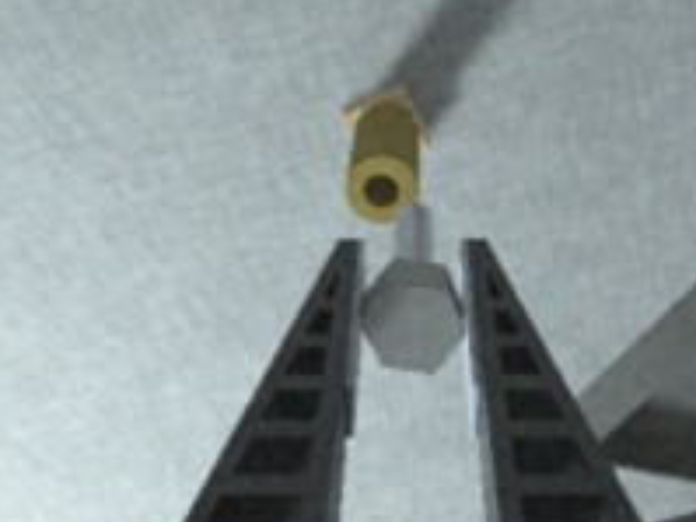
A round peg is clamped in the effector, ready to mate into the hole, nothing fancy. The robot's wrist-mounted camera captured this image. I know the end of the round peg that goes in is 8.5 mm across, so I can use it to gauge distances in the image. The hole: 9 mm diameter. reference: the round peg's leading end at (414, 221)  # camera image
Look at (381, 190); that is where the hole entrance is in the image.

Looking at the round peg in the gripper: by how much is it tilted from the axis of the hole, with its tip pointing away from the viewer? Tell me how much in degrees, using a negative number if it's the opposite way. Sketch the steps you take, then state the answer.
If it were straight, the round peg would be seen about 26° from end-on
It's seen about 23° from end-on
Its back end leans 26 - 23 = 3° toward the viewer, so its tip points away from the viewer
Answer: 3

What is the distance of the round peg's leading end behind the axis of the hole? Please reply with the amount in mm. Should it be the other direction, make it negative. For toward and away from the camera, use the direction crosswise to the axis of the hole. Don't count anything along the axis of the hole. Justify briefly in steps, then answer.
Tip at (414, 221), hole at (381, 190)
Gap along the axis ≈ 32.8 mm
Pushed straight in, it lands at (413, 161)
Its miss has a component of 29.8 px toward the viewer
Scale that way ≈ 3.76 px/mm
Offset = 29.8 / 3.76 = 7.9 mm
Answer: -7.9

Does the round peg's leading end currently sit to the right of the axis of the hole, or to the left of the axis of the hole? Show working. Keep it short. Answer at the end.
Tip at (414, 221), hole at (381, 190)
Gap along the axis ≈ 32.8 mm
Pushed straight in, it lands at (413, 161)
Its miss has a component of 30.9 px to the right
Scale that way ≈ 4.0 px/mm
Offset = 30.9 / 4.0 = 7.7 mm
Answer: right
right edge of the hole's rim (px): (399, 191)
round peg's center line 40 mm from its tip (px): (413, 315)
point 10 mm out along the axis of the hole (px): (380, 207)
